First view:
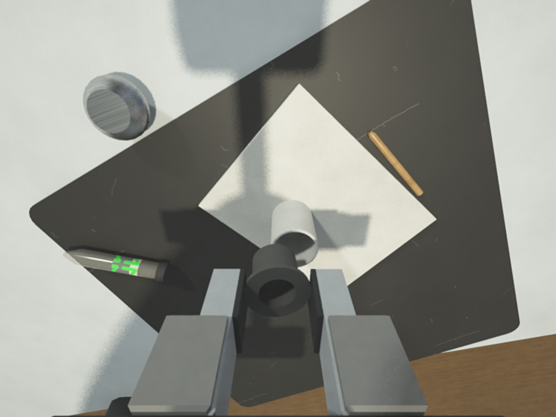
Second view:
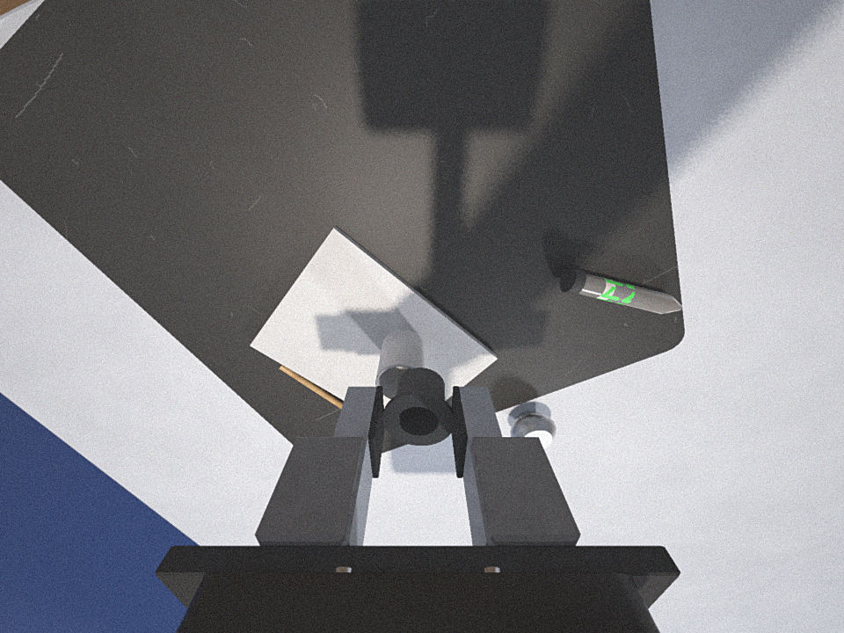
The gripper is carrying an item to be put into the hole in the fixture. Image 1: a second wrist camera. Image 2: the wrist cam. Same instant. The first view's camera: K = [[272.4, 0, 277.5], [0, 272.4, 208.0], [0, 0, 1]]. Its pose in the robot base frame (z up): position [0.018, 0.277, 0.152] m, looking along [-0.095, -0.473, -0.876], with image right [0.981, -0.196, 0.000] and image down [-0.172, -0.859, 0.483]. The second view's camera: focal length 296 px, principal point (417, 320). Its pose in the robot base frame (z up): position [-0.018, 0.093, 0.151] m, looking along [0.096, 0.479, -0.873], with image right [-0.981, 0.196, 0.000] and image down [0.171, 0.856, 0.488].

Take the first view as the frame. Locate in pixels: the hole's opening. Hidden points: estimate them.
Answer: (294, 249)
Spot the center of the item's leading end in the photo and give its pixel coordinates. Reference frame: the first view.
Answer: (274, 261)
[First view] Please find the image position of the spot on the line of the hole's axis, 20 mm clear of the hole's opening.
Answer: (297, 276)
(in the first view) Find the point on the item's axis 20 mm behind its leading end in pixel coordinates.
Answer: (277, 290)
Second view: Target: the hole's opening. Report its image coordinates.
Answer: (400, 384)
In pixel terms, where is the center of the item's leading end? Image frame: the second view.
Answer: (421, 386)
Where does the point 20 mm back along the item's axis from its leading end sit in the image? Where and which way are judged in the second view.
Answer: (418, 418)
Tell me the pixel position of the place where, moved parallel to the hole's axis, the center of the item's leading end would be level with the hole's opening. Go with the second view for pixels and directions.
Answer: (421, 379)
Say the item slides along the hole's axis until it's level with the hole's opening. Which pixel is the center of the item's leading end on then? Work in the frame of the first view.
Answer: (274, 255)
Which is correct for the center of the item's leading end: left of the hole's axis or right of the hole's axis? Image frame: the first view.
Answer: Left
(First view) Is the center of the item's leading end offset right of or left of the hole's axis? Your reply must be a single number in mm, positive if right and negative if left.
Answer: -10.7
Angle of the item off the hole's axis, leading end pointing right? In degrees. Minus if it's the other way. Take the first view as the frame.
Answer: -4
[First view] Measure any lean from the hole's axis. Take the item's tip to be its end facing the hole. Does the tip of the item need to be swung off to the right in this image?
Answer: Yes.
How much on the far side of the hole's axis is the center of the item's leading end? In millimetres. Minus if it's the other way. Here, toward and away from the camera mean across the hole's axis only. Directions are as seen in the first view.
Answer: 3.2
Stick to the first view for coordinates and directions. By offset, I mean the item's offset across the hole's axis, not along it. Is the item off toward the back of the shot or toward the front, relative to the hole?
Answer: Toward the back
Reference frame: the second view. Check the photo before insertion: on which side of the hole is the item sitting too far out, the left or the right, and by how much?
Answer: The right, 10.4 mm
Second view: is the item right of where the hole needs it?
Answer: yes
